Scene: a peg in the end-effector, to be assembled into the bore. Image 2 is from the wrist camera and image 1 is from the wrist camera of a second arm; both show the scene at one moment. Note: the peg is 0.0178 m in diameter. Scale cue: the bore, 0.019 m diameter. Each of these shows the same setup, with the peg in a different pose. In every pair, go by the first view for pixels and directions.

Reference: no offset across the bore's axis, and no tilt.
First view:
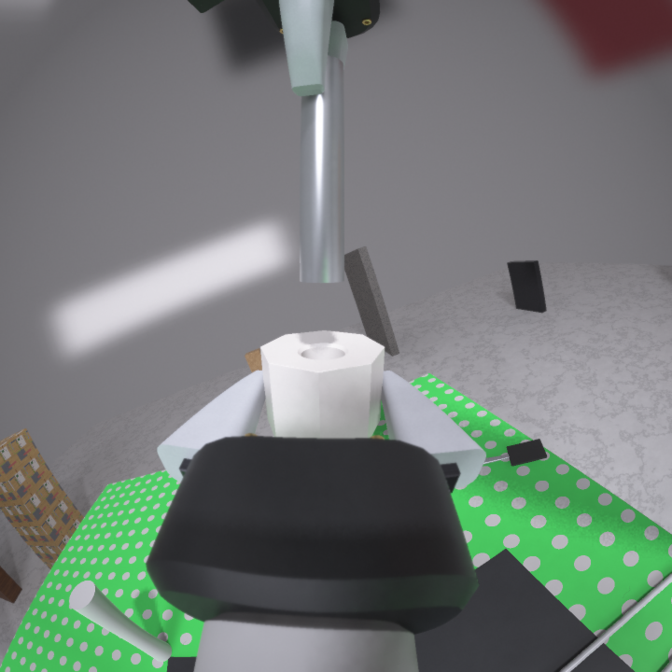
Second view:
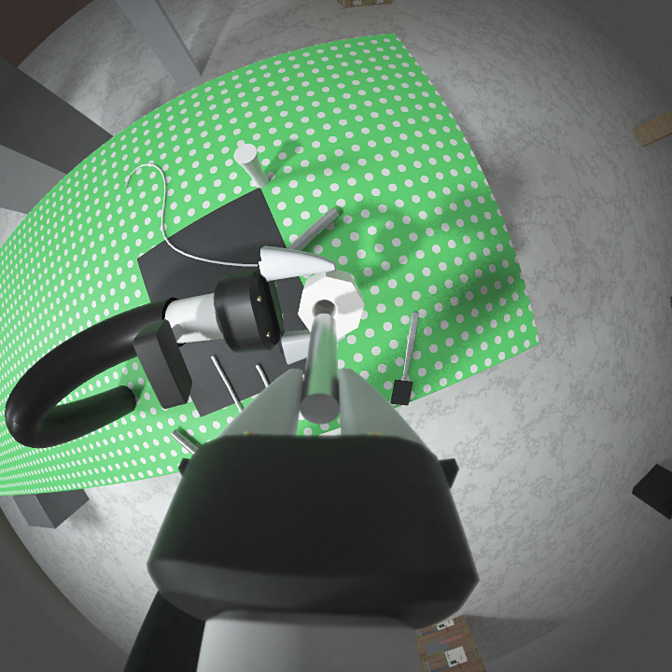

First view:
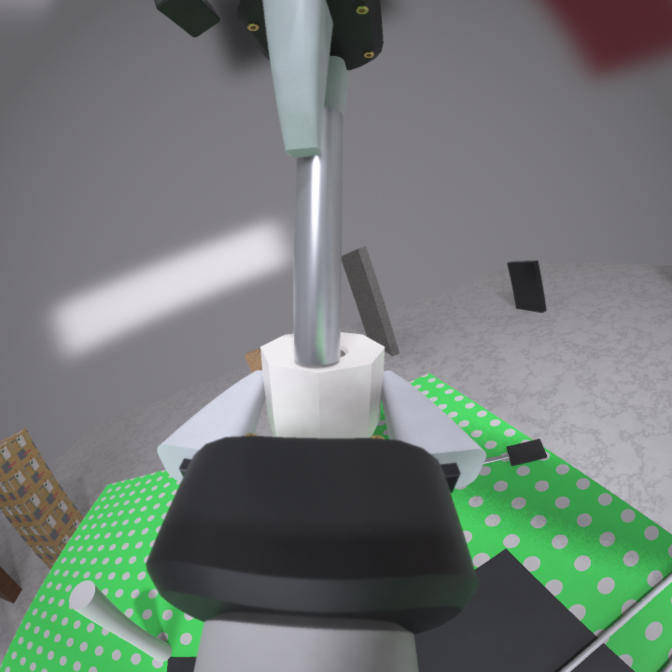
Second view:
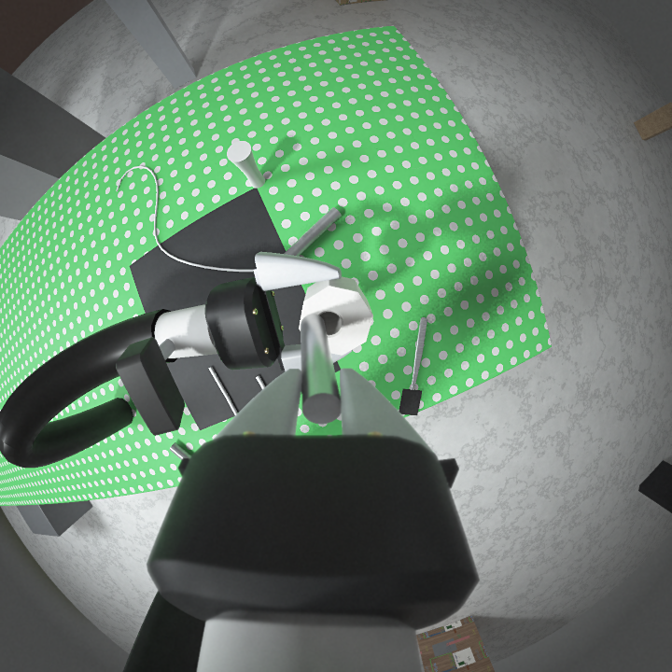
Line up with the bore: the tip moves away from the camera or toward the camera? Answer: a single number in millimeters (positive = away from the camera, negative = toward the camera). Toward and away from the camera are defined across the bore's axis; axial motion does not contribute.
12
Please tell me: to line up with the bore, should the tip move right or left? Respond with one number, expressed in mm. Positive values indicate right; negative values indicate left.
2
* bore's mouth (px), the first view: [323, 350]

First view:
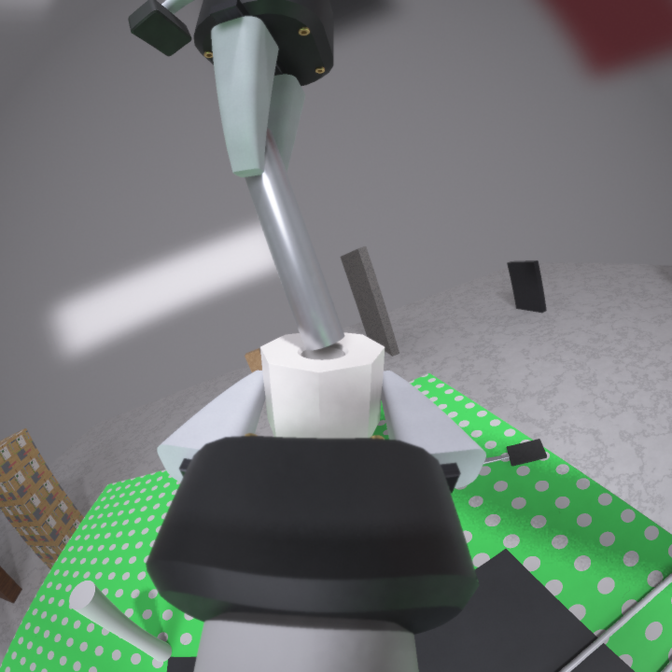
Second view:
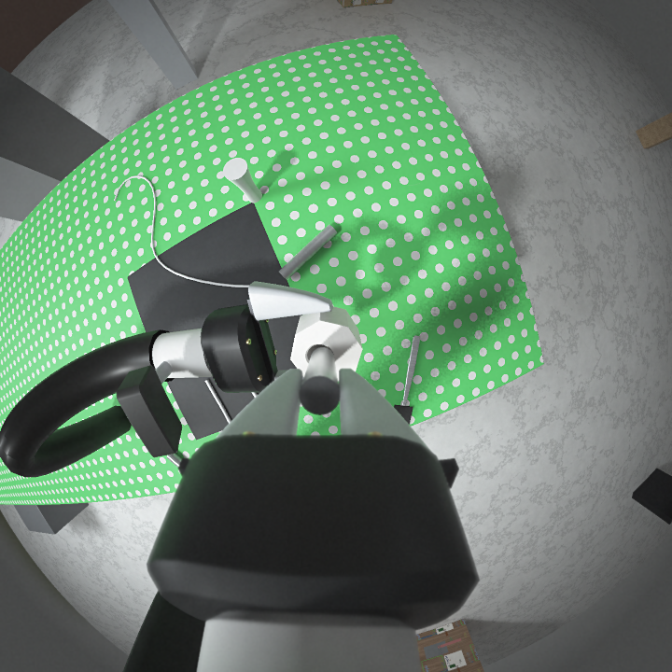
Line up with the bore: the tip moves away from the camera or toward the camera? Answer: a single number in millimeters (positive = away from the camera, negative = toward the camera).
-2
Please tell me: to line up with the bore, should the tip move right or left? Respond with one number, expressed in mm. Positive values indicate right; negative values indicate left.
-1
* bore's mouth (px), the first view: [323, 350]

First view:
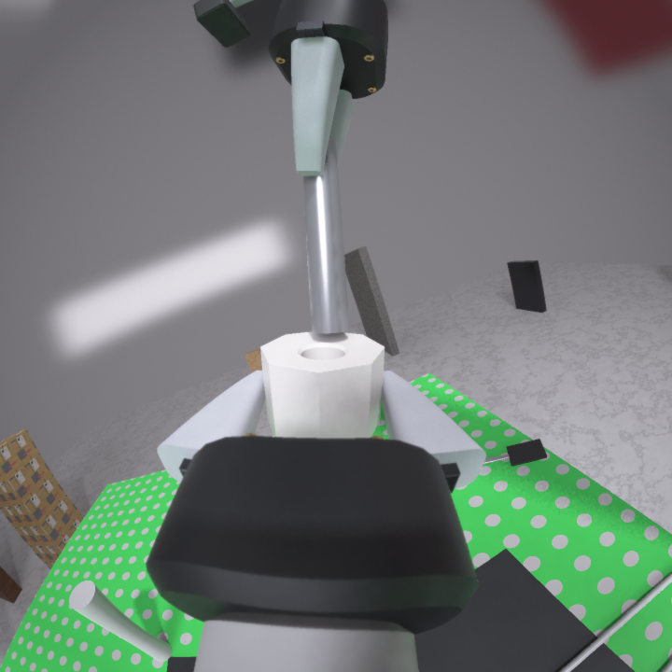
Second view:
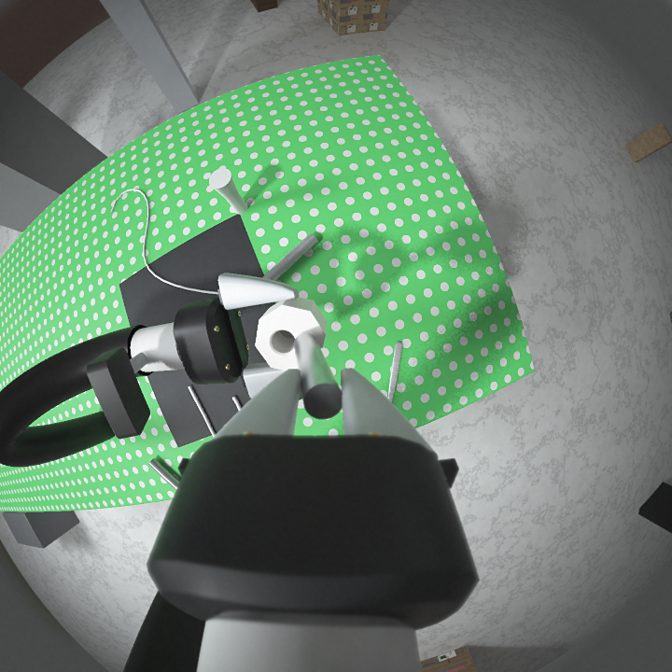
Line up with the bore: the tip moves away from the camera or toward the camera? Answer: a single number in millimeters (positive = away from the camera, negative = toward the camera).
-17
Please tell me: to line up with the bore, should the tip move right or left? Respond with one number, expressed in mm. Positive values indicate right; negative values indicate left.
-4
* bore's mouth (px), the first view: [323, 350]

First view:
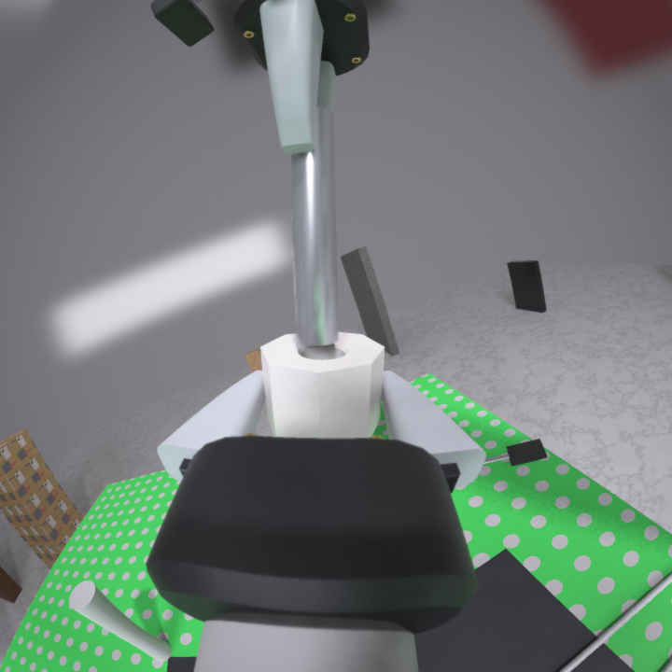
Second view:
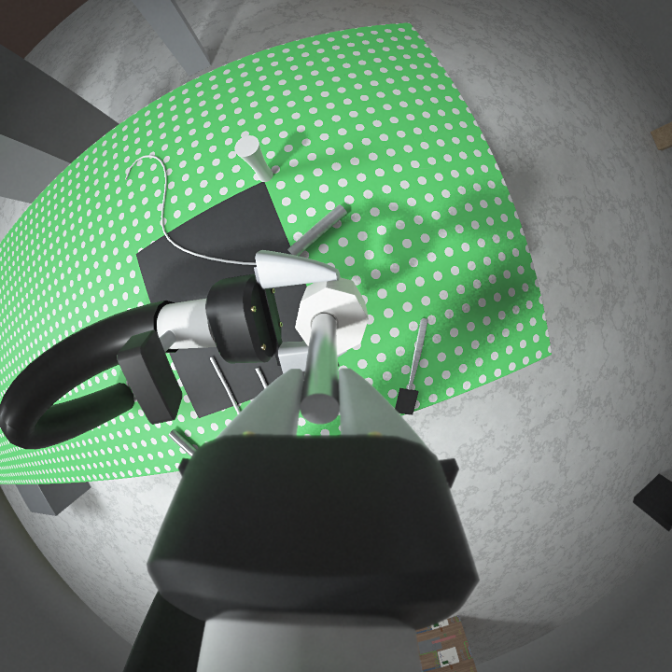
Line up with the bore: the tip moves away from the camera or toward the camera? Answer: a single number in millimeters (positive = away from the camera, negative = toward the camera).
0
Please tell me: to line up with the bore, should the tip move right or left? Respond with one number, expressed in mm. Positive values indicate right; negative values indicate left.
2
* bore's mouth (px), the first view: [323, 350]

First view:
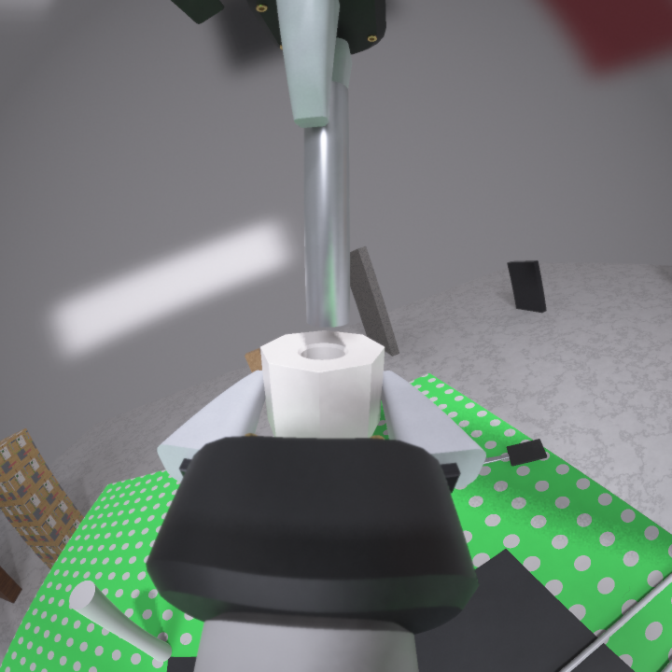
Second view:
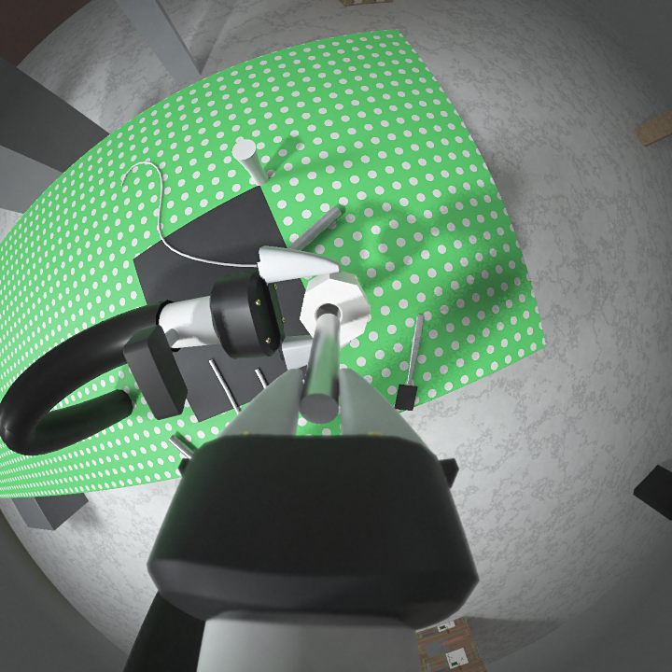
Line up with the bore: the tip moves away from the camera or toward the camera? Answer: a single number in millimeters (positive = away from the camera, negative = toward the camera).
0
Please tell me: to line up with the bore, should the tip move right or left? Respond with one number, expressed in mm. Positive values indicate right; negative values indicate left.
-2
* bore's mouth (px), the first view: [323, 350]
